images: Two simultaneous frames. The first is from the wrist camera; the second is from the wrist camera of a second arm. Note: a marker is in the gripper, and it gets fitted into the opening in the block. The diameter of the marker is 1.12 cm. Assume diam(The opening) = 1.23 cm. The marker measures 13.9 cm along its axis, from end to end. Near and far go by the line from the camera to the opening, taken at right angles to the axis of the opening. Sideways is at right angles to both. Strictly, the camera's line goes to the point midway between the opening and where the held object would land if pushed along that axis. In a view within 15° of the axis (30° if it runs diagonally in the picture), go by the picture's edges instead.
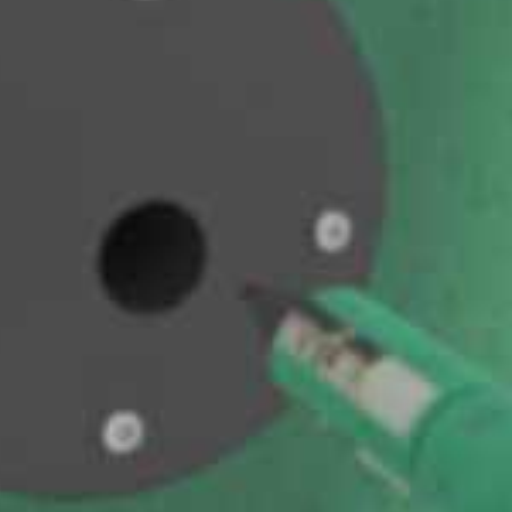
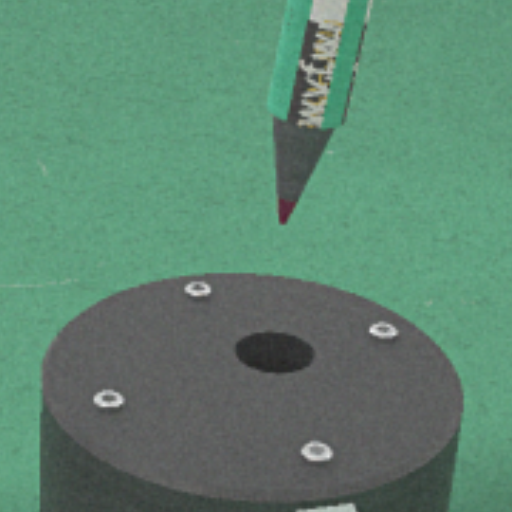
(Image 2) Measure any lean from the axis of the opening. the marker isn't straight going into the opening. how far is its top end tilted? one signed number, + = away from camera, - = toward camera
+2°
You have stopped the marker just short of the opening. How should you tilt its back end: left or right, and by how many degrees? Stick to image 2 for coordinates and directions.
Left, 7°
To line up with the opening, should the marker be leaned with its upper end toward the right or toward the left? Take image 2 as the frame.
Its upper end should be leaned toward the left.
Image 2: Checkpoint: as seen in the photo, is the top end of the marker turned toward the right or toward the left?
right
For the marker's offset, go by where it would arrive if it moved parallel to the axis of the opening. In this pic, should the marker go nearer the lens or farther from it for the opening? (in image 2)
Farther
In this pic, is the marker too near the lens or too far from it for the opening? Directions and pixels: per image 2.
Too near
